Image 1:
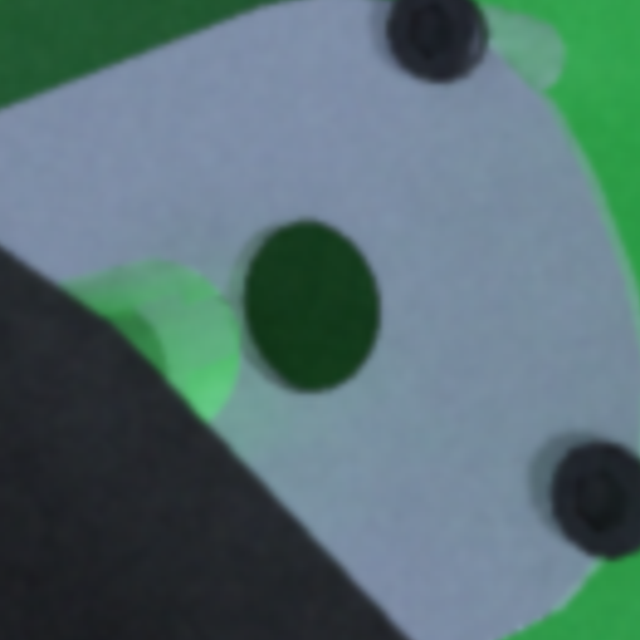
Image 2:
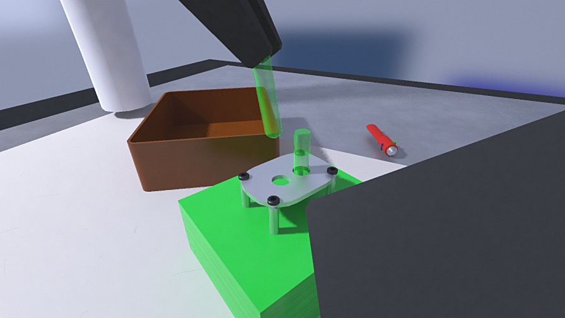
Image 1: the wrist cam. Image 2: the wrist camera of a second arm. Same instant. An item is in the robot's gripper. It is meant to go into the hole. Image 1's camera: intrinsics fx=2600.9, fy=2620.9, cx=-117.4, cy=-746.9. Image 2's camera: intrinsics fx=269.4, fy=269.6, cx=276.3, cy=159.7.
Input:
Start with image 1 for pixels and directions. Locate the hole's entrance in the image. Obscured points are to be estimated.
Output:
[303, 304]

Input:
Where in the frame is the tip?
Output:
[178, 339]

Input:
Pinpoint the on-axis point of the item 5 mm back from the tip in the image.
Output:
[153, 349]

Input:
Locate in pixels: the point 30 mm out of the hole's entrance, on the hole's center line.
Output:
[107, 312]

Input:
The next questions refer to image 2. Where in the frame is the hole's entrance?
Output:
[280, 180]

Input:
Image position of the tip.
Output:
[274, 137]

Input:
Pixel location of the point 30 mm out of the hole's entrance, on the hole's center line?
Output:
[280, 130]

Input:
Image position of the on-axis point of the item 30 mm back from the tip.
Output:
[263, 77]

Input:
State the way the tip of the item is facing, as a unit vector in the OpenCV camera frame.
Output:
[0.16, 0.86, 0.49]

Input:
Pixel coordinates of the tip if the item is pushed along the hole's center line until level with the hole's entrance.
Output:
[275, 179]

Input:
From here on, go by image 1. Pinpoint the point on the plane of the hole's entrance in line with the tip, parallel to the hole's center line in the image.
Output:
[342, 329]

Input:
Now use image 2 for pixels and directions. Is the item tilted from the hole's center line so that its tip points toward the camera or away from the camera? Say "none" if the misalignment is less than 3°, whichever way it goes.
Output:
none

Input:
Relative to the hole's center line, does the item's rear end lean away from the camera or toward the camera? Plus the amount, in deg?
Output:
away, 1°

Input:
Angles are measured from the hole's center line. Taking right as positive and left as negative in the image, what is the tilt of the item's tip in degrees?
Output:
8°

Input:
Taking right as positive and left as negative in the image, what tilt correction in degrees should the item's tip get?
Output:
-8°

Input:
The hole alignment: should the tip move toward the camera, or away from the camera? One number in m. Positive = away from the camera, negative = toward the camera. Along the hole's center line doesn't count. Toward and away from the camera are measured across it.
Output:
-0.0004
